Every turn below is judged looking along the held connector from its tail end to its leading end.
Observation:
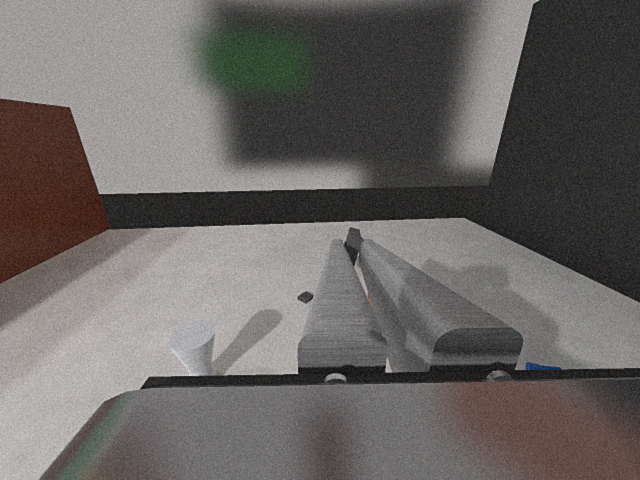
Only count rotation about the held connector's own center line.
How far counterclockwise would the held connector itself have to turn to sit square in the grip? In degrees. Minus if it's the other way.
12

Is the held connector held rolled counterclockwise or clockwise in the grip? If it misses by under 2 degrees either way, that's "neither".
clockwise
